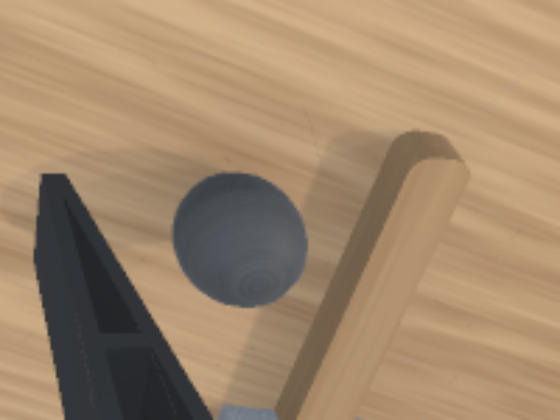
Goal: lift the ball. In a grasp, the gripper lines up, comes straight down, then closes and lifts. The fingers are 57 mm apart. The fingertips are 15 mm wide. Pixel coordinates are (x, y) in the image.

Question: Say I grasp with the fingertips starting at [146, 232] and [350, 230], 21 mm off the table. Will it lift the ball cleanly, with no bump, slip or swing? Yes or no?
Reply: Yes
